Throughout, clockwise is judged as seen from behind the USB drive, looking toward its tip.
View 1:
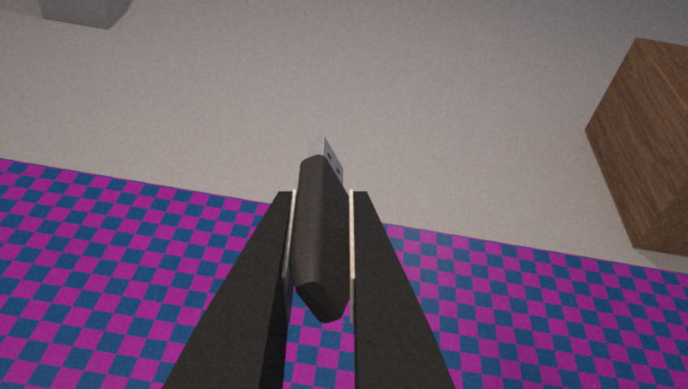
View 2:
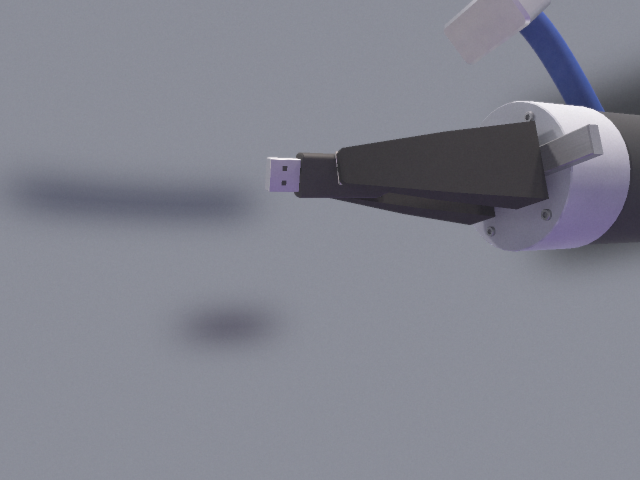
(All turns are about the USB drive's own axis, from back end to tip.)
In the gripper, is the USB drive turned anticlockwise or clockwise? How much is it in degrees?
Anticlockwise, 25.2°
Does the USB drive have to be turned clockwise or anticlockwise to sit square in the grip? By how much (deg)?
Clockwise, 25.2°
